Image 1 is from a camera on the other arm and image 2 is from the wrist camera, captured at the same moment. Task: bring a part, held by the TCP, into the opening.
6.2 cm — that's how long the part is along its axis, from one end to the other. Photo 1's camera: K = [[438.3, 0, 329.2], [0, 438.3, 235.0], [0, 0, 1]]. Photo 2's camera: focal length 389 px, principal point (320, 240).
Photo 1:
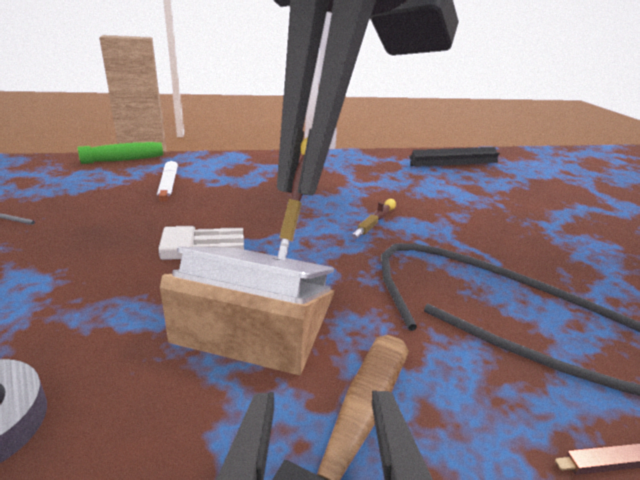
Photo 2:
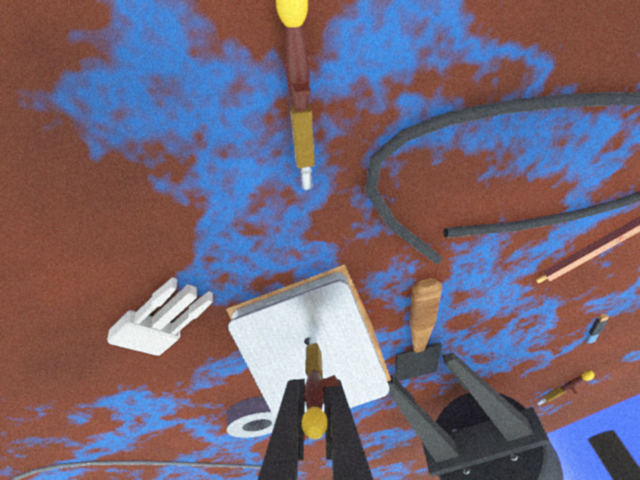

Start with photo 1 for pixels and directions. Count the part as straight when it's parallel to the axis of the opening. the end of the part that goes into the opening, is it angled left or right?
left

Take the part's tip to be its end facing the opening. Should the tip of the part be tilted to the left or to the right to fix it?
The tip should be tilted to the right.

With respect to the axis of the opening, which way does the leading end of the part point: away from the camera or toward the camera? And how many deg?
4° toward

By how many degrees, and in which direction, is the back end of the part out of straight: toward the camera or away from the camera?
4°, away from the camera

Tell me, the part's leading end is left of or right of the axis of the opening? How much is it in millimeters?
2.4 mm right

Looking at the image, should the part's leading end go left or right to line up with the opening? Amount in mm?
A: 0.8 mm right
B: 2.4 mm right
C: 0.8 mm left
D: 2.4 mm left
D
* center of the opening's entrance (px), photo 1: (276, 259)
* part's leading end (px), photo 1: (281, 259)
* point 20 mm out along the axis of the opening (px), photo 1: (283, 218)
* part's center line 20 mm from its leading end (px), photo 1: (290, 219)
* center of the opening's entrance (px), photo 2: (308, 341)
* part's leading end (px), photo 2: (313, 339)
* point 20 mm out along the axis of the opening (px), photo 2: (308, 367)
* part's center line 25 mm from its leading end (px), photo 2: (313, 368)
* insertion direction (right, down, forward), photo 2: [-0.02, -0.29, 0.96]
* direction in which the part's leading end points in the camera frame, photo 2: [-0.02, -0.19, 0.98]
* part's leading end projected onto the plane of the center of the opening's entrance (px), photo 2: (313, 339)
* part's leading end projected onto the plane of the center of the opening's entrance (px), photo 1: (280, 260)
